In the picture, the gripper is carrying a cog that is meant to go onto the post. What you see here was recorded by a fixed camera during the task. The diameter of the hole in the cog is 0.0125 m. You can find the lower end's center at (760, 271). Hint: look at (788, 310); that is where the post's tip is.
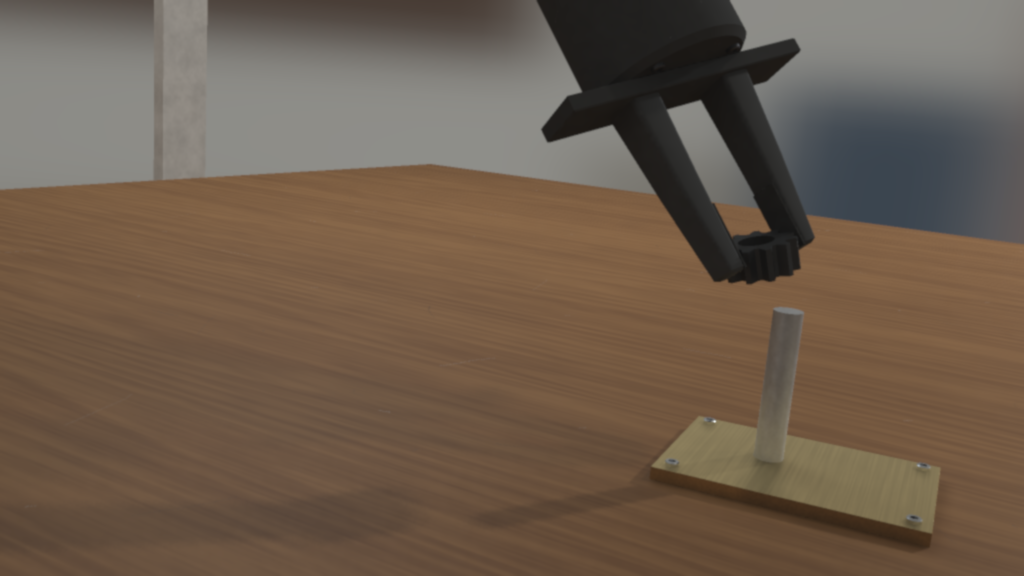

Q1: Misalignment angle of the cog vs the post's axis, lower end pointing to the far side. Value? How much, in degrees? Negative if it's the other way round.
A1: +8

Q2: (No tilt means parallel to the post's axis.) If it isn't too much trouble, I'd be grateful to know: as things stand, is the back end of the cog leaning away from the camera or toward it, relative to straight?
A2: Toward

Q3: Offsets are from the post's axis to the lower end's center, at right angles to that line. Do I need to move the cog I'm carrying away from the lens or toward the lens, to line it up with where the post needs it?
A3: I need to move it toward the lens.

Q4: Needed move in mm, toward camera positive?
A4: 11.2 mm

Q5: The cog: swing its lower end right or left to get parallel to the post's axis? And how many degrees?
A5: 14 degrees left

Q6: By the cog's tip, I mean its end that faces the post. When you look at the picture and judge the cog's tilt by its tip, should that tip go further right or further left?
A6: The tip should go further left.
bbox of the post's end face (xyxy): [773, 307, 803, 314]
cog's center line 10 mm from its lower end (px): (756, 244)
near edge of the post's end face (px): (788, 313)
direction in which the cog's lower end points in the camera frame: [0.19, 0.95, 0.26]
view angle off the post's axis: 78 degrees
